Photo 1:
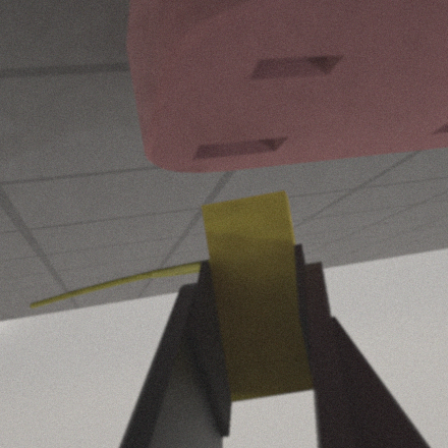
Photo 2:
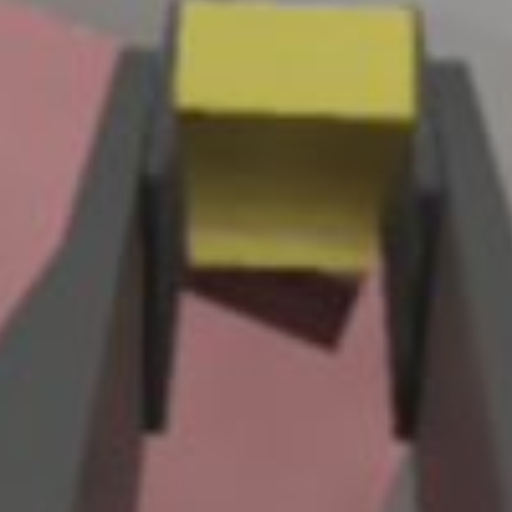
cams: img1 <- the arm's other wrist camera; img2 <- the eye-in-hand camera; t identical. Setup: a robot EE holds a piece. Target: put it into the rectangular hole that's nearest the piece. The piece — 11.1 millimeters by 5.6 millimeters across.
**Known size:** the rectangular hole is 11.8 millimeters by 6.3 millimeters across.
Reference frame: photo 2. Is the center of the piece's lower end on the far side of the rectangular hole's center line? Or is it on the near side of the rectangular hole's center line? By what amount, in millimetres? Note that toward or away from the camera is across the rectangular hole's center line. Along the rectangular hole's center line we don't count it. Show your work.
Photo 2: tip at [282, 223], rectangular hole at [271, 278]
Photo 1: tip at [245, 201], rectangular hole at [239, 148]
Let g be the gap along the axis, d the offset away from photo 2's camera, and s the offset to the right in photo 2
s ≈ 0.6 mm
In photo 2 it looks 3.5 mm out along the axis: 0.28 g + 0.96 d - 0.01 s = 3.5
In photo 1 it looks 6.9 mm out along the axis: 0.96 g + 0.26 d + 0.03 s = 6.9
Solving: g = 6.7 mm, d = 1.7 mm
Answer: 1.7 mm to the far side

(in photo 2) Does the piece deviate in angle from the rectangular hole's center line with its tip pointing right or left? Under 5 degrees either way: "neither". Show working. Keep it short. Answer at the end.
Tip at [282, 223]
20 mm back along its center line: [291, 103]
If it were straight, that would be at [285, 100]
The difference has a component of 6.4 px right
At about 19.54 px/mm, that's 6.4 / 19.54 = 0.3 mm
Its rear end leans asin(0.3 / 20) = 1° that way, so its tip points left
Answer: neither

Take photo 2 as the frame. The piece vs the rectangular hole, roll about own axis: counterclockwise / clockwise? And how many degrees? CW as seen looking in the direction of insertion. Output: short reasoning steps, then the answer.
Across its tip, its midline runs from [194, 220] to [369, 226]
Matched to the rectangular hole, that would run from [202, 189] to [363, 257]
So it's rolled about 22° counterclockwise
Answer: 22 degrees counterclockwise
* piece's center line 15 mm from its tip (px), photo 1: [263, 312]
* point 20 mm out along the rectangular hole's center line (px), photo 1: [266, 298]
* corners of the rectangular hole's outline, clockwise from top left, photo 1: [199, 145], [288, 136], [275, 151], [192, 159]
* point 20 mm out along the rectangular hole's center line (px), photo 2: [272, 176]
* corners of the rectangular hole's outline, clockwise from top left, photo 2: [211, 204], [370, 270], [334, 355], [171, 286]
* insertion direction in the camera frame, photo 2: [-0.04, 0.41, 0.91]
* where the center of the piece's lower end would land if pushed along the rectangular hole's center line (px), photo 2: [281, 254]
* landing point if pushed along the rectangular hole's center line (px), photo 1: [237, 152]
